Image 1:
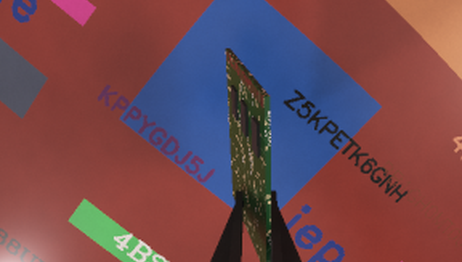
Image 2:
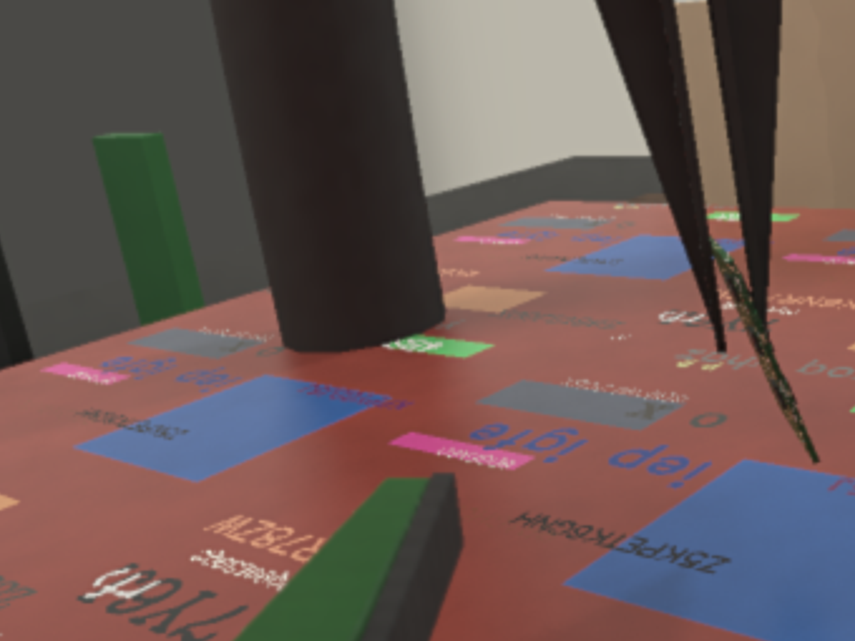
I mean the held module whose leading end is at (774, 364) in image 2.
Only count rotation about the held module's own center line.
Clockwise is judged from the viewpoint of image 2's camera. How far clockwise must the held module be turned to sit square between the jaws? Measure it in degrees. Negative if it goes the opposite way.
15

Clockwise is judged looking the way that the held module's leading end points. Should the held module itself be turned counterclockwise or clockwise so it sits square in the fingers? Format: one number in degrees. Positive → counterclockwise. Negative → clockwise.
15

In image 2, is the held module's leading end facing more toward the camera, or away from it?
toward

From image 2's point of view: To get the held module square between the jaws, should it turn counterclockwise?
no
